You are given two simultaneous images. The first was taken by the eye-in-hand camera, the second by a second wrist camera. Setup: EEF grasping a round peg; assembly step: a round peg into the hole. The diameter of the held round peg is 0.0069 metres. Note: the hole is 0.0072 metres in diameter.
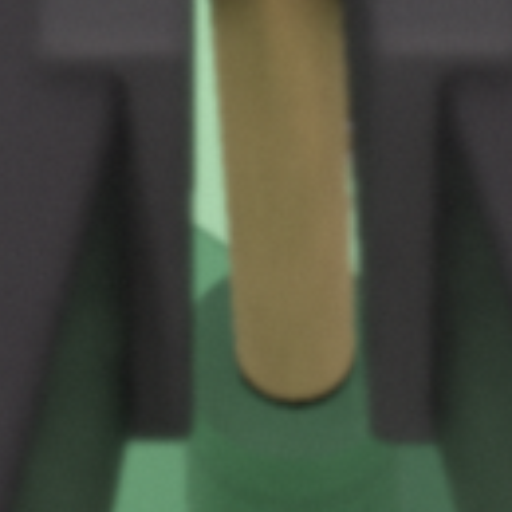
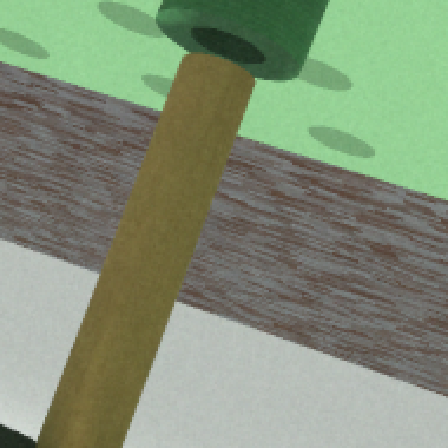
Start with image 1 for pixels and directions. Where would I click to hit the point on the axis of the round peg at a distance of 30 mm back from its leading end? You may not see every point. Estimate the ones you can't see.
(279, 65)

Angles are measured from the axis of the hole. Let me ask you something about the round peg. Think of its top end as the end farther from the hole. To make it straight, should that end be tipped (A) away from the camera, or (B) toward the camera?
A

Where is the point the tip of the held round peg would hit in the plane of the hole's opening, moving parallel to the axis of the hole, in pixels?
(295, 370)

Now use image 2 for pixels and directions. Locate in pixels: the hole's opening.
(227, 45)

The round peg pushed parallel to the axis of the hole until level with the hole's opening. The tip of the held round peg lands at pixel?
(230, 43)

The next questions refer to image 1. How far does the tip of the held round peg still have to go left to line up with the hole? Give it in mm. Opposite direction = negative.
0

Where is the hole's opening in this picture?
(294, 355)

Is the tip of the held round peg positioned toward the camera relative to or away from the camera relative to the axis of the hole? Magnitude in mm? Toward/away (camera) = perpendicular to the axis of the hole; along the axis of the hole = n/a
Toward, 1 mm

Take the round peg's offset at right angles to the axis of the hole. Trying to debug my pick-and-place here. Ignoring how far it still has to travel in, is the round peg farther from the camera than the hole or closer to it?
Closer

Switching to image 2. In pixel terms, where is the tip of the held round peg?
(218, 71)

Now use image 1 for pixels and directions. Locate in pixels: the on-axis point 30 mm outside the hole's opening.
(293, 57)

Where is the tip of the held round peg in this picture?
(295, 345)

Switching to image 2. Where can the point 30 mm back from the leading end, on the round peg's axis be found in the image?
(101, 386)

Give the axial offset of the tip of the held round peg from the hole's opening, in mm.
3 mm

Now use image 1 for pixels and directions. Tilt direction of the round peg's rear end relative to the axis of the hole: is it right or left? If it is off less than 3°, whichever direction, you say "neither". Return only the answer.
neither

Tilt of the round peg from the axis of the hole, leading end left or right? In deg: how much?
Right, 1°
